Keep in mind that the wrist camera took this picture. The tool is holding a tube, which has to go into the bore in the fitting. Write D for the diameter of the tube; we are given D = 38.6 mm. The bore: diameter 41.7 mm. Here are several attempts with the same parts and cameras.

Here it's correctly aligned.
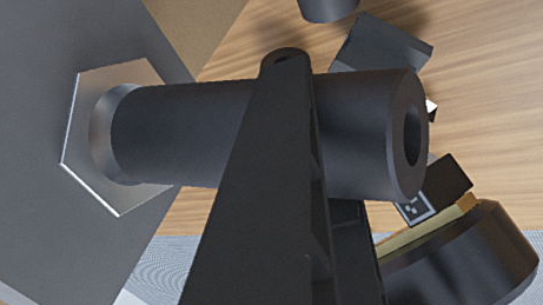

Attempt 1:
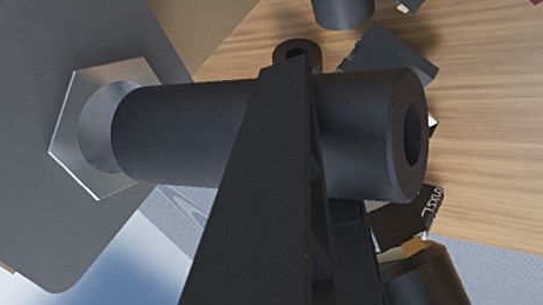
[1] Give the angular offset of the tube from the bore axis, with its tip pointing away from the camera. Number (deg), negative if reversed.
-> -1
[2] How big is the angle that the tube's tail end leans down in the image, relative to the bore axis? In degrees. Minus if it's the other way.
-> -12
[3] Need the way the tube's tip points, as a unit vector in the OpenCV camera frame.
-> [-0.86, -0.01, 0.51]

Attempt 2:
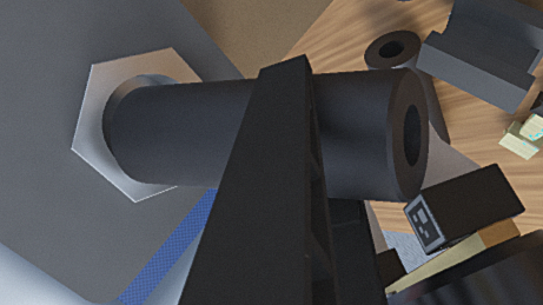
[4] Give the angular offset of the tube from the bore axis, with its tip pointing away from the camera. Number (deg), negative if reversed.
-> -24
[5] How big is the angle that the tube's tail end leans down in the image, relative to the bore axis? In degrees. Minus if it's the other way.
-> -5
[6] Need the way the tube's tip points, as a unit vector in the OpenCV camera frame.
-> [-0.86, -0.01, 0.51]

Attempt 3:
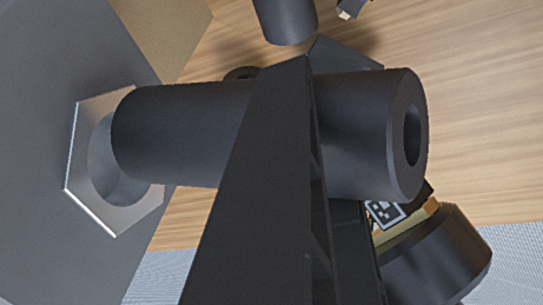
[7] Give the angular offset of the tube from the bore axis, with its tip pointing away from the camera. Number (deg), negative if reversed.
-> 8
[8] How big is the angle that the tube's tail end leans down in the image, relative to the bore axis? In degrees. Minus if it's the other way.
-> 2
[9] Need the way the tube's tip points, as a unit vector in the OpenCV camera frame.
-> [-0.86, -0.01, 0.51]

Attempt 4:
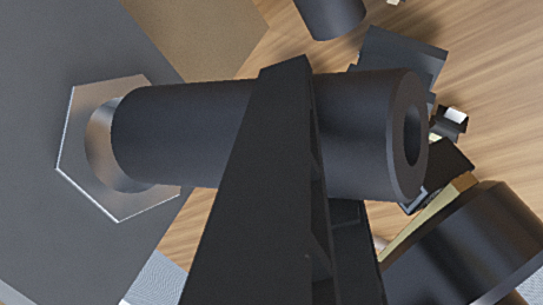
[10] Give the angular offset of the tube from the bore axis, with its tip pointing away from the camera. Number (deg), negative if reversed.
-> -7
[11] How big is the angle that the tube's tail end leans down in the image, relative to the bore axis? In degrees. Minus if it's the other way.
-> 9
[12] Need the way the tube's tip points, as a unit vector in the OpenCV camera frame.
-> [-0.86, -0.01, 0.51]

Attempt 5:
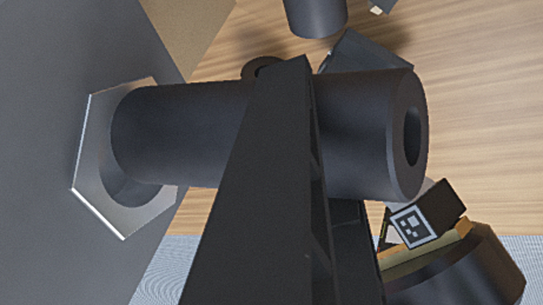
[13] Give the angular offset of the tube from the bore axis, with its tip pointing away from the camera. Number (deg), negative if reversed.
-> 7
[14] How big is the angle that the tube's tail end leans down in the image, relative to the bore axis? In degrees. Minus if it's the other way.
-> -1
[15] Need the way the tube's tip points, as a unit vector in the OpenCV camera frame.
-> [-0.86, -0.01, 0.51]

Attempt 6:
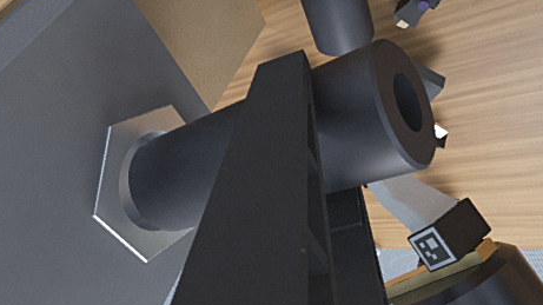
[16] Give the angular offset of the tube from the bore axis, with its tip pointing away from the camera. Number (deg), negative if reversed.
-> 7
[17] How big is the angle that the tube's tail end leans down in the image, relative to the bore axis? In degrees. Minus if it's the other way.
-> -15
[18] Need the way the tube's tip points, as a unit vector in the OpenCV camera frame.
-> [-0.78, 0.27, 0.57]

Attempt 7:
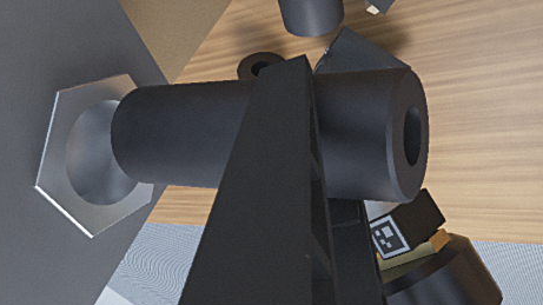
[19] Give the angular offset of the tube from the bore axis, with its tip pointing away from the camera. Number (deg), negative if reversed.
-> 5
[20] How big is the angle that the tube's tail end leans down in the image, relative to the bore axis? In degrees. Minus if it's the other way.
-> -4
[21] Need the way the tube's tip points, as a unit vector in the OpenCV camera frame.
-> [-0.86, -0.01, 0.51]
